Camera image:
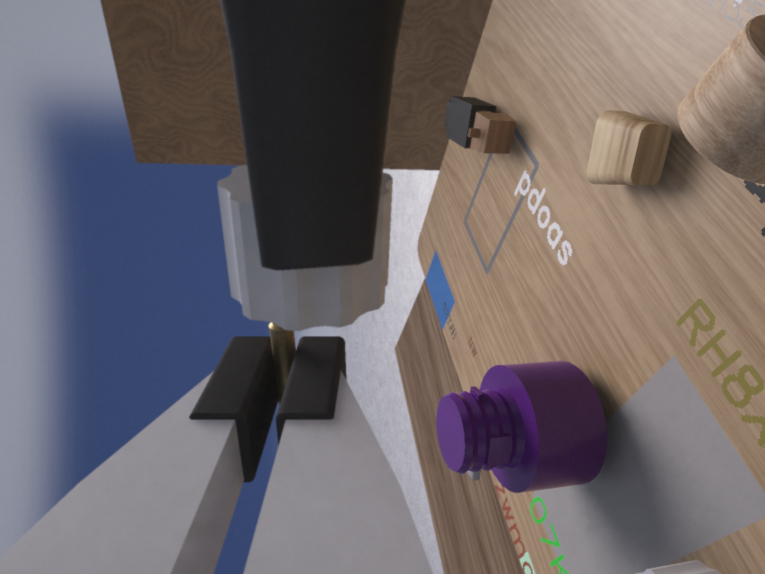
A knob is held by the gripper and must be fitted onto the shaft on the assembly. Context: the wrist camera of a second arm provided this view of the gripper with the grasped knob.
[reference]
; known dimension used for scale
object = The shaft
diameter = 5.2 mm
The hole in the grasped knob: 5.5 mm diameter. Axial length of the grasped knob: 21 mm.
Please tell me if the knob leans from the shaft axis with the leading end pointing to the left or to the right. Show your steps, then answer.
Leading end at (310, 287)
10 mm back along its center line: (309, 240)
If it were straight, that would be at (307, 239)
The difference has a component of 1.9 px to the right
At about 5.45 px/mm, that's 1.9 / 5.45 = 0.3 mm
Its back end leans asin(0.3 / 10) = 2° that way, so its leading end points to the left
=> left
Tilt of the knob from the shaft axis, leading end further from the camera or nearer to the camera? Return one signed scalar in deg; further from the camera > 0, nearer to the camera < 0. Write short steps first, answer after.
Leading end at (310, 287)
10 mm back along its center line: (309, 240)
If it were straight, that would be at (307, 239)
The difference has a component of 1.0 px nearer to the camera
At about 2.03 px/mm, that's 1.0 / 2.03 = 0.5 mm
Its back end leans asin(0.5 / 10) = 3° that way, so its leading end points further from the camera
=> 3
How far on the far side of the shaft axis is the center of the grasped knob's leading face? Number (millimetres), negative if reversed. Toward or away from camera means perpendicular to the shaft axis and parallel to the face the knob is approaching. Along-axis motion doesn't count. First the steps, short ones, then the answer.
Leading end at (310, 287), shaft at (280, 321)
Gap along the axis ≈ 11.3 mm
Pushed straight on, it lands at (314, 337)
Its miss has a component of 18.7 px nearer to the camera
Scale that way ≈ 2.48 px/mm
Offset = 18.7 / 2.48 = 7.5 mm
=> -7.5
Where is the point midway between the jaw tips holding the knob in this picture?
(307, 224)
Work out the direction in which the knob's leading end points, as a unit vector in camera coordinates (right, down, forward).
[-0.02, 0.86, 0.51]
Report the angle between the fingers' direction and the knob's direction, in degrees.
0°
